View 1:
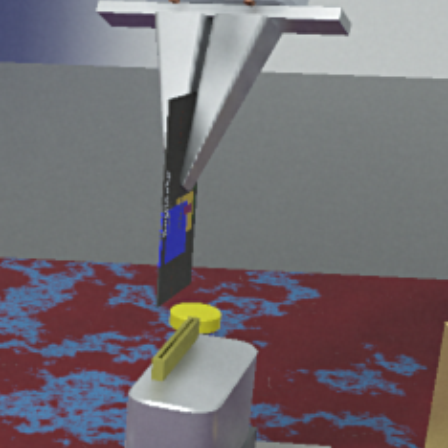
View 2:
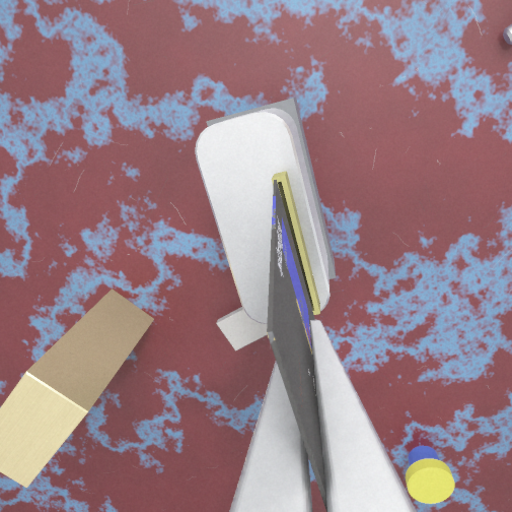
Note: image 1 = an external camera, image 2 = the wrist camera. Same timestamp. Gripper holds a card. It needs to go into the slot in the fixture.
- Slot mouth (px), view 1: [177, 337]
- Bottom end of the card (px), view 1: [173, 295]
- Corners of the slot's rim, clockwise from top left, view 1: [191, 318], [194, 319], [161, 357], [158, 357]
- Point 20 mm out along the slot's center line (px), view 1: [181, 294]
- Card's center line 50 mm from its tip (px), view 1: [181, 180]
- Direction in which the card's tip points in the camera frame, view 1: [-0.01, 0.96, 0.27]
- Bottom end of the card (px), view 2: [295, 253]
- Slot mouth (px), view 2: [297, 249]
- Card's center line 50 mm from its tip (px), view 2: [301, 338]
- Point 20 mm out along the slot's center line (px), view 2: [294, 267]
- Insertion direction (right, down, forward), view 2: [0.06, -0.34, 0.94]
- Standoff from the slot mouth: 21.1 mm
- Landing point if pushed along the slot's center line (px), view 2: [298, 235]
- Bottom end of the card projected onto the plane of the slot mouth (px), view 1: [170, 340]

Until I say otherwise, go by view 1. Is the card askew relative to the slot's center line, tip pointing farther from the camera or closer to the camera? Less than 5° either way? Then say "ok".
Closer

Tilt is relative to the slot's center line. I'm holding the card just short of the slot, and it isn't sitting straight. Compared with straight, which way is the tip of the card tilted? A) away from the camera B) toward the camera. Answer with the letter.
B

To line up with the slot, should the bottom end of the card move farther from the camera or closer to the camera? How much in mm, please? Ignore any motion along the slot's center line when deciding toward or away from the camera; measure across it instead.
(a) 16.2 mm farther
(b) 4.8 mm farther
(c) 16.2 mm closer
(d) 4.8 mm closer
b

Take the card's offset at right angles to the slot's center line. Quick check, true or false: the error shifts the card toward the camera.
True

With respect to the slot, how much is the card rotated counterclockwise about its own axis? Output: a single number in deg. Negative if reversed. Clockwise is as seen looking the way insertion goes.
0

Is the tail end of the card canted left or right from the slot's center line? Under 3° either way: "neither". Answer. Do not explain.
neither

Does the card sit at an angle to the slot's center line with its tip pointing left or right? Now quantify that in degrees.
Right, 1°

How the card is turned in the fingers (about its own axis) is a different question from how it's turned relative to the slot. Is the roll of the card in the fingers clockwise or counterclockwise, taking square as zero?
Counterclockwise

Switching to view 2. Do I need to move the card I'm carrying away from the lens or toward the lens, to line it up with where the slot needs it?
I need to move it away from the lens.

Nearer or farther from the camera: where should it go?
farther
